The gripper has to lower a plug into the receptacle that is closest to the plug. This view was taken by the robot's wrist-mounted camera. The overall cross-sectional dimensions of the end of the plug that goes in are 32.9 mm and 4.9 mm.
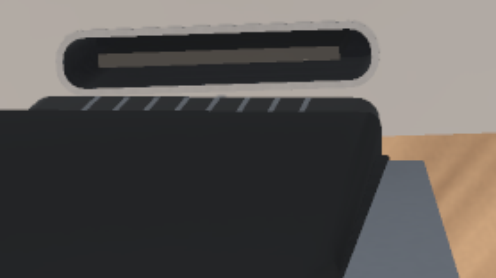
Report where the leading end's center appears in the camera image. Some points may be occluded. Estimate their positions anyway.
x=204, y=121
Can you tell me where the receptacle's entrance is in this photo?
x=216, y=58
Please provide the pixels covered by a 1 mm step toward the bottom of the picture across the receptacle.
9.3
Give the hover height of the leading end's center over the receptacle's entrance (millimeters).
15.0 mm
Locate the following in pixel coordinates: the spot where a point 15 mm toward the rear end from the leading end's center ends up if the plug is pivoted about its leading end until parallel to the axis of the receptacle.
x=153, y=181
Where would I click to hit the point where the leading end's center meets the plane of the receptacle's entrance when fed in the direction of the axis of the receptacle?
x=242, y=77
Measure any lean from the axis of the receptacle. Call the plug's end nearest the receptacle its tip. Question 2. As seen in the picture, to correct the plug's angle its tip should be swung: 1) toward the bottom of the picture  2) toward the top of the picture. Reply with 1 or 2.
1
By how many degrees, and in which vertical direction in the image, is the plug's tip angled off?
3° up
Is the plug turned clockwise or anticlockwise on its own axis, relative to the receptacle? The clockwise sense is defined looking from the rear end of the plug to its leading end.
Clockwise
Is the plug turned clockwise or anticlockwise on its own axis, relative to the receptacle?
Clockwise
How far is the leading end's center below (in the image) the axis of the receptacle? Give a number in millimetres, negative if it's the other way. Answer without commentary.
2.0
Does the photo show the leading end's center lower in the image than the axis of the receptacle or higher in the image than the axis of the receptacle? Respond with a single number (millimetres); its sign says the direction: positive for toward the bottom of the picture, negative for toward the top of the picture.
2.0
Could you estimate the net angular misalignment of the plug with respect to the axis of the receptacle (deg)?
3 deg
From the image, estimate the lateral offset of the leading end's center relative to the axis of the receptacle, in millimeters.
3.5 mm
